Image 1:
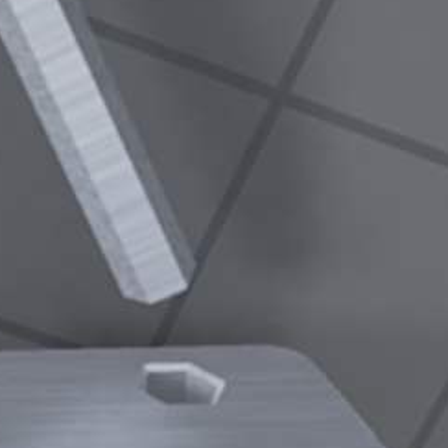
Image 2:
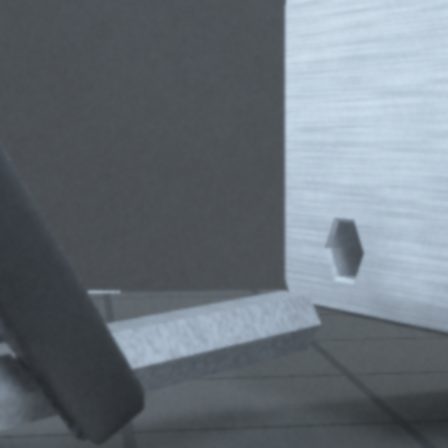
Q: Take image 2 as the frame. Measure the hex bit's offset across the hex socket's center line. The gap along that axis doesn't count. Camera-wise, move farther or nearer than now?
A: Nearer
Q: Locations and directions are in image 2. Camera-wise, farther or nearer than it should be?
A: Farther
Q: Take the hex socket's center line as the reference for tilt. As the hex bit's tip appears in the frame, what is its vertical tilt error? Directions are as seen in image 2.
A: Tip tilted up
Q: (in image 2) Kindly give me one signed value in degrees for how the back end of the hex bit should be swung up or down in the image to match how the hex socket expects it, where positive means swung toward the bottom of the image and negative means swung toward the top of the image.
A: -3.8°
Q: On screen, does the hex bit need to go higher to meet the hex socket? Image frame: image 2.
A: Yes
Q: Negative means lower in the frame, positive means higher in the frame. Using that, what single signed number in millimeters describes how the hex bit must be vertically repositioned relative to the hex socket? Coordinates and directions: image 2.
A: +10.0 mm
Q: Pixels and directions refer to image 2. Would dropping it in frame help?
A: No
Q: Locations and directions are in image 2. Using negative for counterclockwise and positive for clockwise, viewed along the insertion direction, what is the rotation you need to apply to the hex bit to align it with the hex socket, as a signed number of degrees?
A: -2.6°
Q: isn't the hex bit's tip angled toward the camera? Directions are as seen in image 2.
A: no
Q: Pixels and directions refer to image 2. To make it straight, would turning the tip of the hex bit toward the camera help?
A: Yes
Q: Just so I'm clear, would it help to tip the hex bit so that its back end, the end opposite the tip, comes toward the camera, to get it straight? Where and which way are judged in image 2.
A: No
